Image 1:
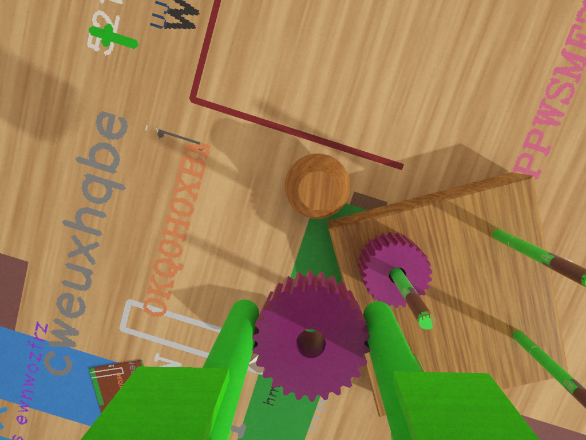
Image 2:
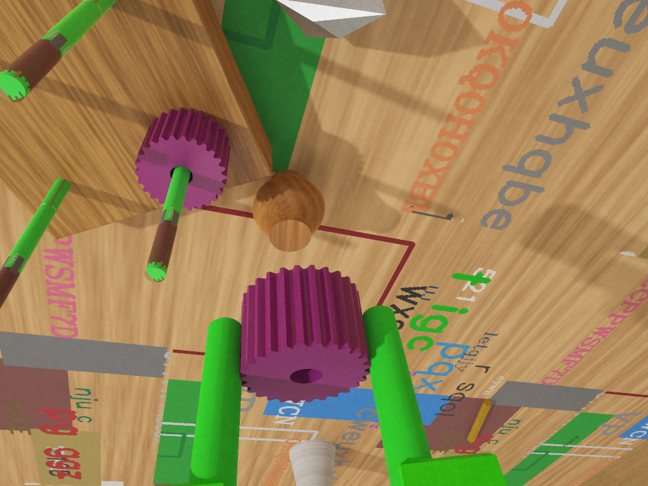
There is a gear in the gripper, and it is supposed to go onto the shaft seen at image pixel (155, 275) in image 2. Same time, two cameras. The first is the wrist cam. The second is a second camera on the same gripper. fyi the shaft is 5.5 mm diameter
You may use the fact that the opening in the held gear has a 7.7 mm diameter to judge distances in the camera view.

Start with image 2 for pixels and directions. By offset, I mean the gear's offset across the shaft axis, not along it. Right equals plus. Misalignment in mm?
38.6 mm
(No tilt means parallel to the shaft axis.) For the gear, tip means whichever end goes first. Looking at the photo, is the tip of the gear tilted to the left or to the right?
To the left.
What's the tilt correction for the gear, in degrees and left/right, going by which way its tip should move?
2° right
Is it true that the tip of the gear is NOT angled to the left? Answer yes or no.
no
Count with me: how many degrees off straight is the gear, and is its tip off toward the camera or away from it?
7 degrees, toward the camera.
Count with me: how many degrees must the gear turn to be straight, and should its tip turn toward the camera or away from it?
7 degrees, away from the camera.
